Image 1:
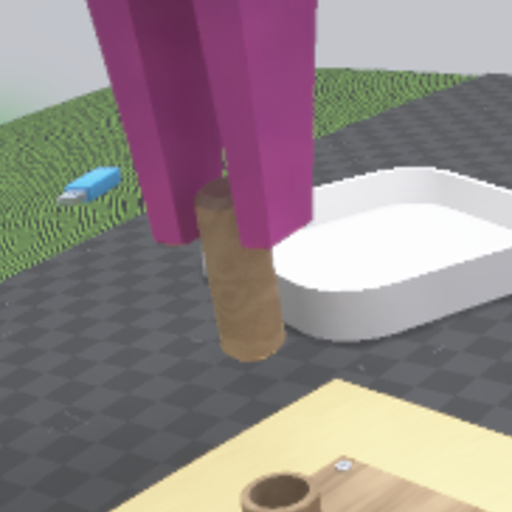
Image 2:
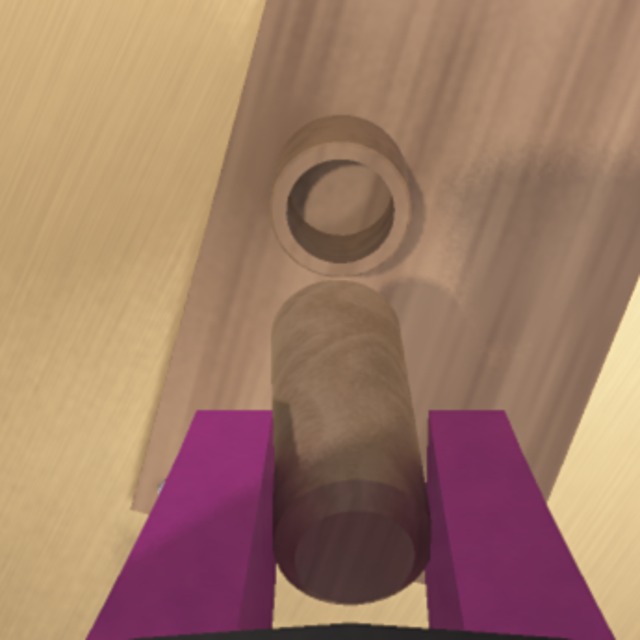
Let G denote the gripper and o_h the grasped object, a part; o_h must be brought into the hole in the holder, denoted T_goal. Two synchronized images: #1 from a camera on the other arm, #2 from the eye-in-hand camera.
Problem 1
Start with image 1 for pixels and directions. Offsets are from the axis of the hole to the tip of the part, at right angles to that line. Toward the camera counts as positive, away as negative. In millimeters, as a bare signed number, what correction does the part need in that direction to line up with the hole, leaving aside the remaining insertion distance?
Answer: -0.6
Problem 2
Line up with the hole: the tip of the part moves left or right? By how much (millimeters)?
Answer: right, 0.8 mm
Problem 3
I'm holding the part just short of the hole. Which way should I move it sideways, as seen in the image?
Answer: Right.
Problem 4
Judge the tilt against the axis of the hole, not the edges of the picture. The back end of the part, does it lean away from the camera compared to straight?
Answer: No
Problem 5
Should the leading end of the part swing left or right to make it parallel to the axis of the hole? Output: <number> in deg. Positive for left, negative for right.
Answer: 2
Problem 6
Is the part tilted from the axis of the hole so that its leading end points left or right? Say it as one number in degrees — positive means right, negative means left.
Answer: 2
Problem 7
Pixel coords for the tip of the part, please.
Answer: [254, 348]
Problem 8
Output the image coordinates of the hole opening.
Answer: [279, 491]
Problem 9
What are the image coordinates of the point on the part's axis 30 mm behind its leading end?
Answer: [233, 224]
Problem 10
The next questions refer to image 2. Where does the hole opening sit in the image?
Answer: [340, 212]
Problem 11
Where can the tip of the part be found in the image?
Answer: [335, 328]
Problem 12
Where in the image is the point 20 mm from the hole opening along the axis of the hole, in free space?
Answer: [339, 264]
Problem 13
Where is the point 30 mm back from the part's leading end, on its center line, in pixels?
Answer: [349, 496]
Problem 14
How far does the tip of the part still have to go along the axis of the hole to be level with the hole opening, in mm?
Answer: 37.4 mm
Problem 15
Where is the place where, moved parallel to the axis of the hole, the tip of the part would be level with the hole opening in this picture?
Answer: [337, 219]
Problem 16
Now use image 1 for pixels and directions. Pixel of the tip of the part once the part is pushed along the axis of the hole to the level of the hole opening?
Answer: [275, 493]
